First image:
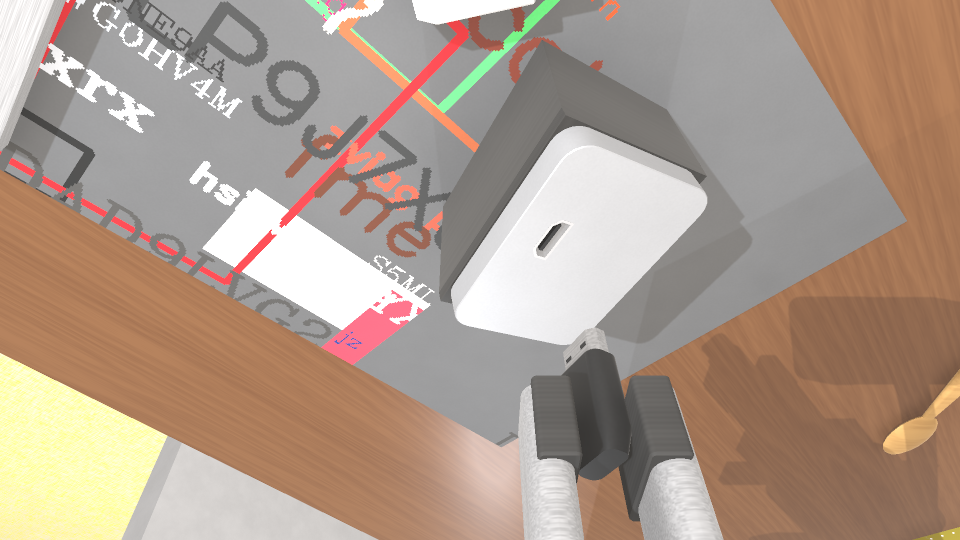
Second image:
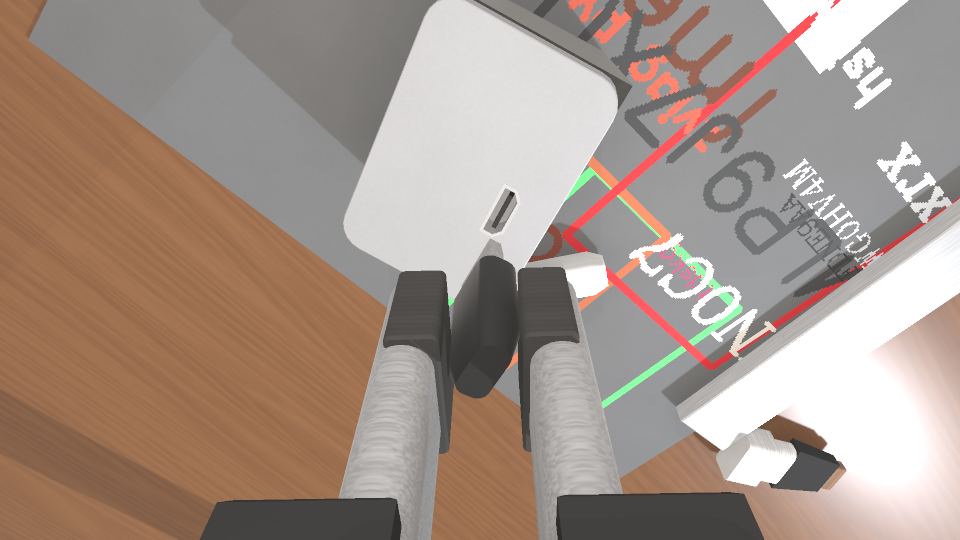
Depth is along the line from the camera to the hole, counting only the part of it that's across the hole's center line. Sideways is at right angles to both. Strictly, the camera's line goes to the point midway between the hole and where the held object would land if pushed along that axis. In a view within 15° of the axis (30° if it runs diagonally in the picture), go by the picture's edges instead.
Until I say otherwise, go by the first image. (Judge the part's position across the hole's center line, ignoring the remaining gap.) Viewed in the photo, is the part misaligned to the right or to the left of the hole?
Left
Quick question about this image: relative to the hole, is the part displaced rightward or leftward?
It's displaced leftward.
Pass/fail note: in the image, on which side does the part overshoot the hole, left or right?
Left
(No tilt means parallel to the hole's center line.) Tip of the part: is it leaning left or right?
Right.
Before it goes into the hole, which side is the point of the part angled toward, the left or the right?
It's angled toward the right.
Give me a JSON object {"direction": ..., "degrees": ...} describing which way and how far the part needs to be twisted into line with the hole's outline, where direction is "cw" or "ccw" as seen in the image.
{"direction": "ccw", "degrees": 2}
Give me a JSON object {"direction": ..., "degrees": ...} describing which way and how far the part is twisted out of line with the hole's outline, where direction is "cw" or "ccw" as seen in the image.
{"direction": "cw", "degrees": 2}
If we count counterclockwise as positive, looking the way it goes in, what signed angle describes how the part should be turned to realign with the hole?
2°
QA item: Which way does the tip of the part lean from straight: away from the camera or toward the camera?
The tip leans 10° away from the camera.
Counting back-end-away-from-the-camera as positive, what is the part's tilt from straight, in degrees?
-10 degrees
